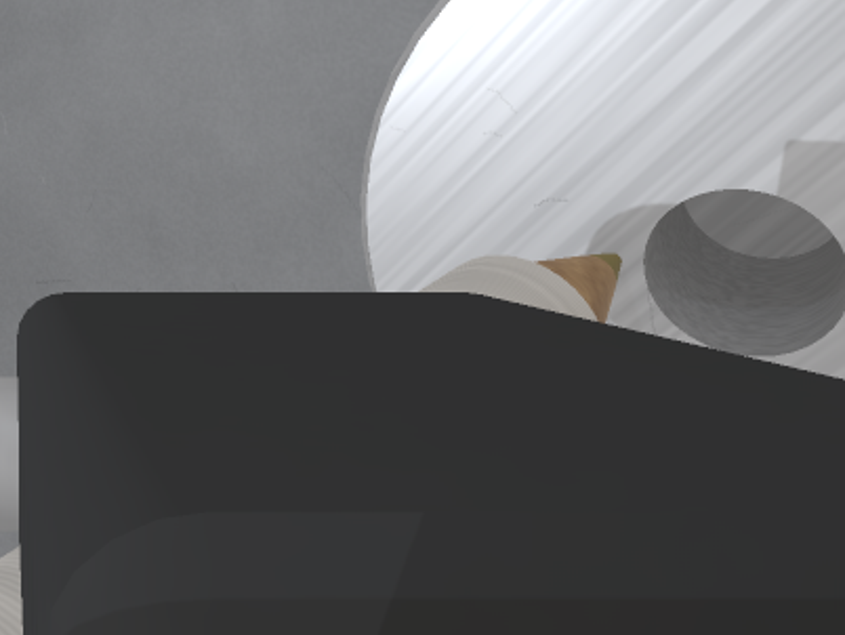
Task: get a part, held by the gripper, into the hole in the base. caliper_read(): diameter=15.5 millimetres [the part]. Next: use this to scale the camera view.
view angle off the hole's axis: 19°
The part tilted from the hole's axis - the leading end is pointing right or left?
right
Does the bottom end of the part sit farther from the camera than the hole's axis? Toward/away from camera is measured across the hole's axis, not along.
yes
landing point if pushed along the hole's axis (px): (614, 259)
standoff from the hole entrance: 0.3 mm
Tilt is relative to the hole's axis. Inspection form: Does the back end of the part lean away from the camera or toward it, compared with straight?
The back end leans 3° away from the camera.
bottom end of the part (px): (613, 260)
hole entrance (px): (742, 273)
